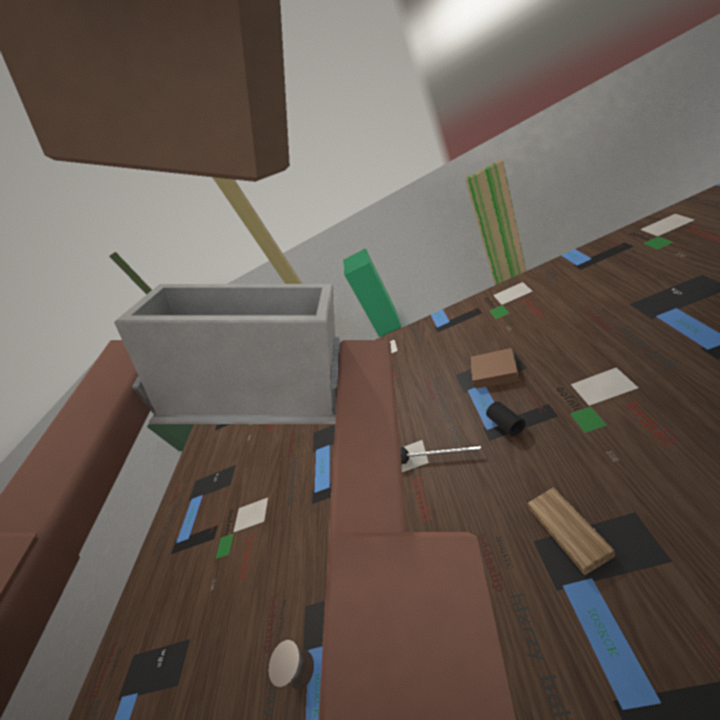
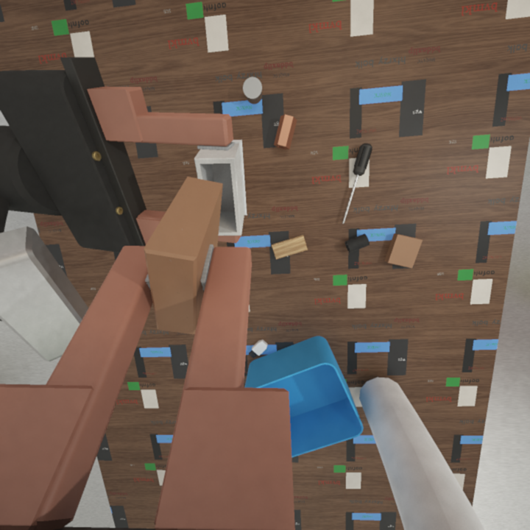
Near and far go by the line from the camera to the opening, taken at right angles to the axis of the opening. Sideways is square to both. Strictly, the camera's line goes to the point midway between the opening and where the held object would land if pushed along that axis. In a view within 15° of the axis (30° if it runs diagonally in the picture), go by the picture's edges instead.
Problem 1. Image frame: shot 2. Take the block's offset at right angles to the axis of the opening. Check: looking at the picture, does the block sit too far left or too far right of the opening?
Too far left

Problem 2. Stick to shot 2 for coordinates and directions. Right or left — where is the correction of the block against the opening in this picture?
Right

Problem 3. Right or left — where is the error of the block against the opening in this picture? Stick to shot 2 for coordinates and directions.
Left

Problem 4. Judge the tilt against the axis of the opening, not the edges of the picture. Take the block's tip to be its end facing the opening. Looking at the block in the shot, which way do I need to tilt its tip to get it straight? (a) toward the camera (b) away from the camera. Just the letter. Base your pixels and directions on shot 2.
b

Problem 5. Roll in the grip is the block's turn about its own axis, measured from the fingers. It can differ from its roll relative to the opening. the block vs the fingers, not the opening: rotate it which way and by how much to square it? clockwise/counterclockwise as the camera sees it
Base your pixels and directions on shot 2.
counterclockwise, 11°

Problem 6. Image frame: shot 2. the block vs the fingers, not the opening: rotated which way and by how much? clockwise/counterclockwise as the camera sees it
clockwise, 11°

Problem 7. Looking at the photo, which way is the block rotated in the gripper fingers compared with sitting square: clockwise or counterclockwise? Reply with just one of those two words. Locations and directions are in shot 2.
clockwise

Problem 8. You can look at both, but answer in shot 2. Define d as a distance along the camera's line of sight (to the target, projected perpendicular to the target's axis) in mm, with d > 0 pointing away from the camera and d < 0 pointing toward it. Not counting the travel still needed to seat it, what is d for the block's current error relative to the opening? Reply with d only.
-2.6

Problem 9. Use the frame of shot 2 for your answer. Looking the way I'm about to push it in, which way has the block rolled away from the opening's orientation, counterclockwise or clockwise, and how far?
Clockwise, 12°.

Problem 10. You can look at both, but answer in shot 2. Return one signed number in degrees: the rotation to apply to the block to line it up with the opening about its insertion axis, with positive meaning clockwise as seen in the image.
-12

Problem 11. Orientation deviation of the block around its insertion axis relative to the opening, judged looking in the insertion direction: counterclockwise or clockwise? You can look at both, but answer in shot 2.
clockwise
